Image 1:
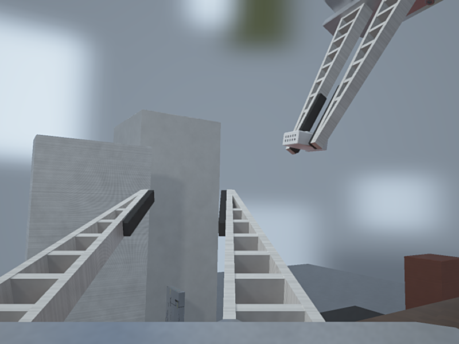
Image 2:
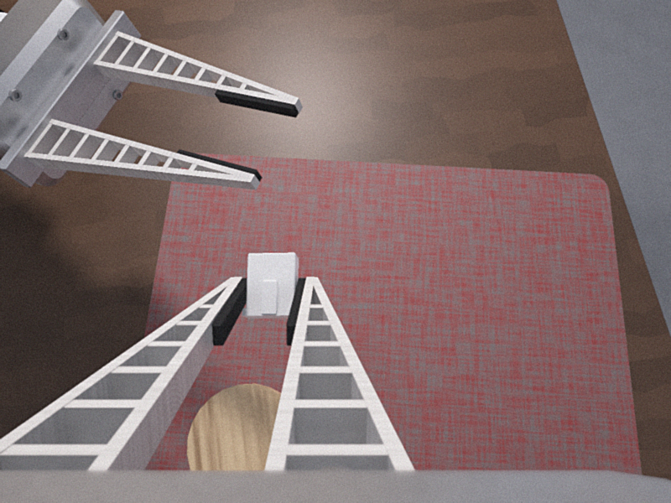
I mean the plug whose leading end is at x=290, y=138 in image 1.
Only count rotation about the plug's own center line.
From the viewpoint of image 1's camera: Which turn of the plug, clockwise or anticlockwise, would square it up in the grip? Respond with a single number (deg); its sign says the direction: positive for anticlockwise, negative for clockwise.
+4
